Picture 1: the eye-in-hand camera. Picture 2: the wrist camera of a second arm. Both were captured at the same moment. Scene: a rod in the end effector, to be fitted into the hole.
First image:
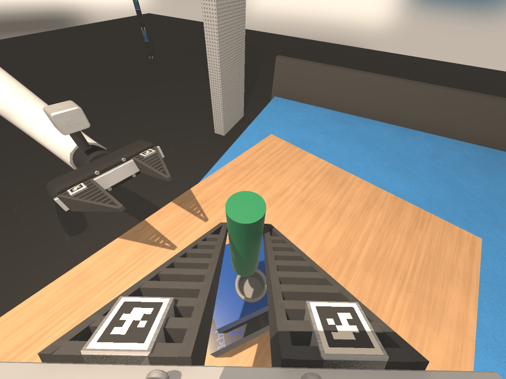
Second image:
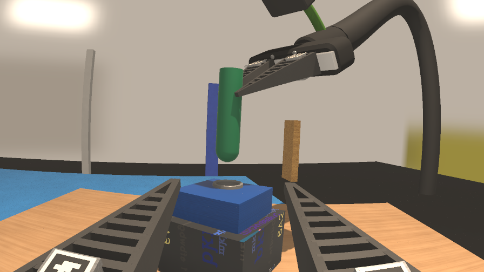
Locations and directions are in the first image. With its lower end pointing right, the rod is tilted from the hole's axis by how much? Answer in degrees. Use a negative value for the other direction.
1
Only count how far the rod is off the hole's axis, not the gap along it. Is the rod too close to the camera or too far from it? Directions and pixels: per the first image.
Too far
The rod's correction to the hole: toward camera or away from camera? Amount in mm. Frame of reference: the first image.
Toward camera, 6.3 mm.
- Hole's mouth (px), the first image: x=251, y=283
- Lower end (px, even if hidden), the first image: x=245, y=266
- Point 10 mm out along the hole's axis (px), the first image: x=251, y=280
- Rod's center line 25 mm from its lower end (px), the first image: x=245, y=254
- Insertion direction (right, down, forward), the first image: [-0.05, 0.66, 0.75]
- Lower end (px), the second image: x=226, y=161
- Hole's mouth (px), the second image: x=227, y=182
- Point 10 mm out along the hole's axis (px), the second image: x=228, y=172
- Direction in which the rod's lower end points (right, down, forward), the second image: [-0.05, 1.00, 0.06]
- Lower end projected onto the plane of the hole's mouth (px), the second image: x=226, y=184
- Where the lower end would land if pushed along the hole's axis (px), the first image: x=244, y=275
